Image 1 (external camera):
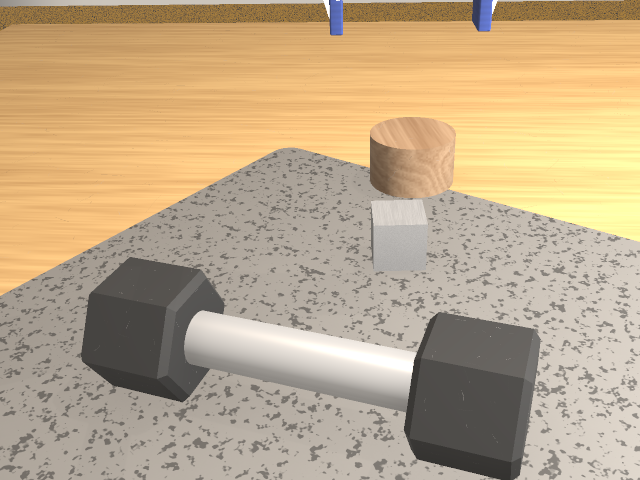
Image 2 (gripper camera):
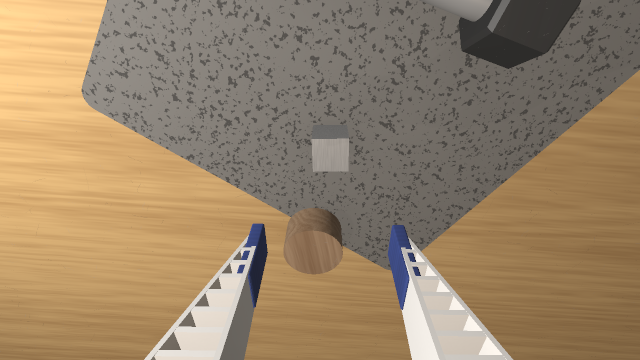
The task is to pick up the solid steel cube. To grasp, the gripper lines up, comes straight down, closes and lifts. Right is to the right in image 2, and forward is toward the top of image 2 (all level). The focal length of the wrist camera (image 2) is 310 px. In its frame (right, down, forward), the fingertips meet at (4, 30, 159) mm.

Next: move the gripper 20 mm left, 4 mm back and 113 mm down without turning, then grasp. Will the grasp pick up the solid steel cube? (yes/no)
no
